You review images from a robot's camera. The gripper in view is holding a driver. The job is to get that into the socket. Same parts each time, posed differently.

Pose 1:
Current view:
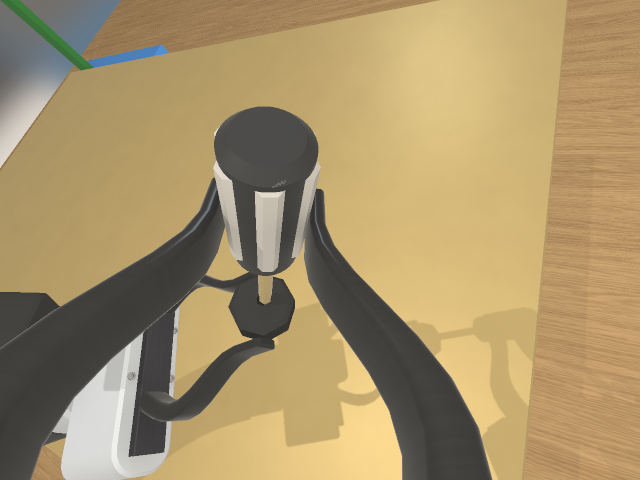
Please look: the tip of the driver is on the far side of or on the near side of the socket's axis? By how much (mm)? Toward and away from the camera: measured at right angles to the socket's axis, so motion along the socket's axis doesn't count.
near side, 0.7 mm
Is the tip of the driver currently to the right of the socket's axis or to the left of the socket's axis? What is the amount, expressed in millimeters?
right, 1.5 mm
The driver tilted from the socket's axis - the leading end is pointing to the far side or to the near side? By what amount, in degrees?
far side, 6 deg
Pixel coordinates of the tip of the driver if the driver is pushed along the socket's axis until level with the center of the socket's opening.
(265, 300)
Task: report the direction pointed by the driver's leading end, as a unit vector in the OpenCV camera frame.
[-0.14, 0.44, 0.88]

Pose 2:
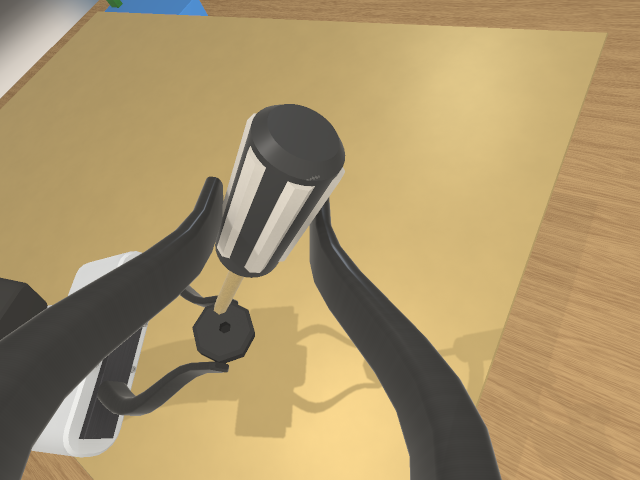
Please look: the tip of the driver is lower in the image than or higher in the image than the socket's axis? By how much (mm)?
higher, 2.8 mm
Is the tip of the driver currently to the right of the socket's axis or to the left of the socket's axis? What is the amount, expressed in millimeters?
right, 0.1 mm
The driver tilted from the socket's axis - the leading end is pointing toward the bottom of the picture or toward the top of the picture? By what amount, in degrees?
down, 4 deg
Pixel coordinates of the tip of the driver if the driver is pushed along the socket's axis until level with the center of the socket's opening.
(225, 322)
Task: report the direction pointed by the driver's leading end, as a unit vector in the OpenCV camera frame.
[-0.39, 0.49, 0.78]

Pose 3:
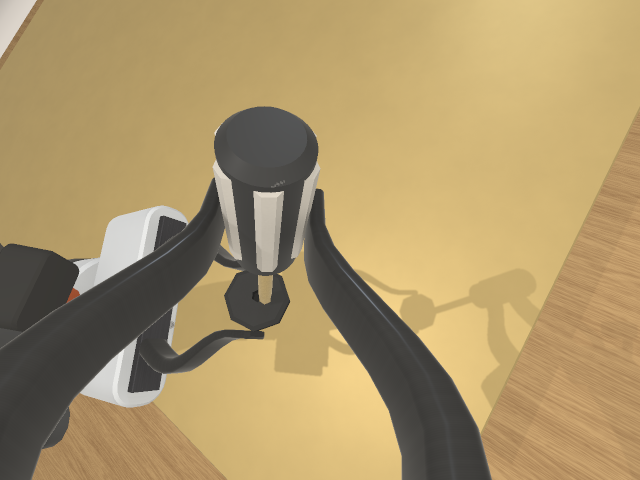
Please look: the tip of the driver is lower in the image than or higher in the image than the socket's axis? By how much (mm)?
lower, 1.8 mm
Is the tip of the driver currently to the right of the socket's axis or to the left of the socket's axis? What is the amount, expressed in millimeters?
right, 4.3 mm
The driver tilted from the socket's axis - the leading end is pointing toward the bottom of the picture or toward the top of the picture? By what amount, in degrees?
down, 11 deg
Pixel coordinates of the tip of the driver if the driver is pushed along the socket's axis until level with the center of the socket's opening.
(265, 299)
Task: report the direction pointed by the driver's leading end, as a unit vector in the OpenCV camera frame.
[-0.14, 0.44, 0.88]

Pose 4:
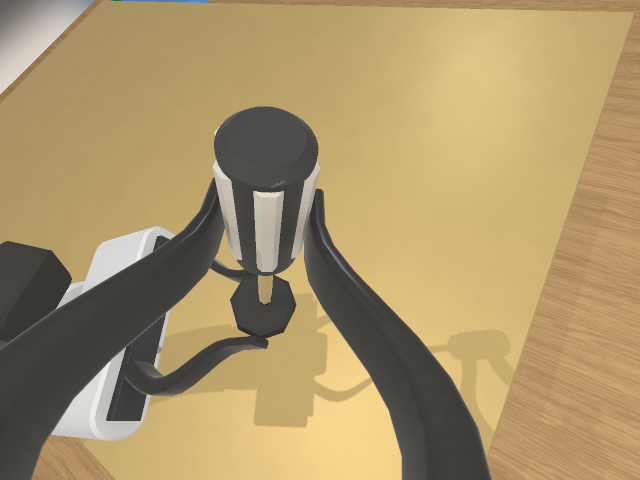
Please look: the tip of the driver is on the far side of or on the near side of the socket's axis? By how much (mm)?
0.0 mm
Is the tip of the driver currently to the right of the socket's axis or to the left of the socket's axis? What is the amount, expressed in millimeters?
0.0 mm
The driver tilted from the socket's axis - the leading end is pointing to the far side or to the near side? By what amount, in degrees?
0 deg
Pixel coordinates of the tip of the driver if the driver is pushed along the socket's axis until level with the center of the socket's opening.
(265, 299)
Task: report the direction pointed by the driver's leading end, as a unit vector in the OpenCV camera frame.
[-0.14, 0.44, 0.88]
